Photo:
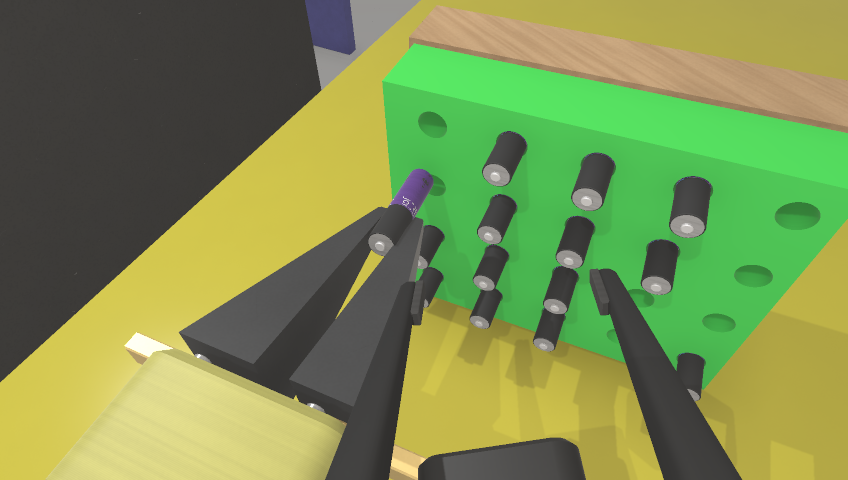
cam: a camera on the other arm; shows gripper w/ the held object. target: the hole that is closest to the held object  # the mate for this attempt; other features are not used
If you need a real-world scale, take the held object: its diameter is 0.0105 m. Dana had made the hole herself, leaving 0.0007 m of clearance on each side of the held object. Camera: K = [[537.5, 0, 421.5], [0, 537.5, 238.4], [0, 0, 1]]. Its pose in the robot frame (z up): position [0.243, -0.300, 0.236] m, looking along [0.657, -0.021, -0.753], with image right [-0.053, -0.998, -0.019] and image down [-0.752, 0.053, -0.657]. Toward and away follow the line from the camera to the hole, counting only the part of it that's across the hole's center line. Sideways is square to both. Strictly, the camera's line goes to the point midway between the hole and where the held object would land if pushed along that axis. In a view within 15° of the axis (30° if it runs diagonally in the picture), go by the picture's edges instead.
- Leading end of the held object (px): (421, 179)
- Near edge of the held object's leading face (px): (426, 170)
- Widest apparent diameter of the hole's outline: 28 px
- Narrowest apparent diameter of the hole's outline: 19 px
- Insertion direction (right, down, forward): [0.40, -0.70, 0.60]
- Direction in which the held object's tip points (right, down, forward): [0.32, -0.59, 0.74]
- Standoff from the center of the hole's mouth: 5.8 mm
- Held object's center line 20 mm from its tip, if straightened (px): (400, 212)
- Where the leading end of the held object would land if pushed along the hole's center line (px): (427, 170)
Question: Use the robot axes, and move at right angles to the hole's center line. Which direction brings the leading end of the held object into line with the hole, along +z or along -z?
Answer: -z
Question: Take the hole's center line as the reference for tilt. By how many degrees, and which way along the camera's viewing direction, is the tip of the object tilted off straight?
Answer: 11.1° away from the camera
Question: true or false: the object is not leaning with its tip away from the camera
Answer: false
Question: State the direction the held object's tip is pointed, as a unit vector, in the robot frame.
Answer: [0.92, -0.36, -0.17]
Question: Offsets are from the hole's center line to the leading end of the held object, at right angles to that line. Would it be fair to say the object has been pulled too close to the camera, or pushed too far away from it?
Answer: pulled
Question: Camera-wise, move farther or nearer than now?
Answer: Farther
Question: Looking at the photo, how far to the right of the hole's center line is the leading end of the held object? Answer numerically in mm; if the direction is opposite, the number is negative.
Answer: -5.2
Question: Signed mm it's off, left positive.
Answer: 5.2 mm
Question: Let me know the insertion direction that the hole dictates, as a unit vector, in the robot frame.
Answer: [0.89, -0.45, 0.00]
